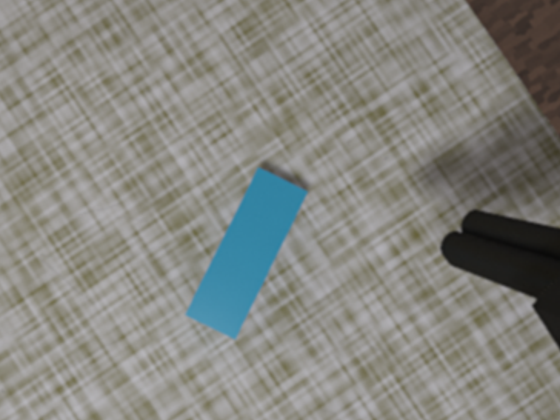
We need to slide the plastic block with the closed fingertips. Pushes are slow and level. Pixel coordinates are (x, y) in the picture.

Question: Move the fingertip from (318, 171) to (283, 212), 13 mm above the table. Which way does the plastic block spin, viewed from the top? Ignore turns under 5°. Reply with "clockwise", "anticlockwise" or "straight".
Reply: straight
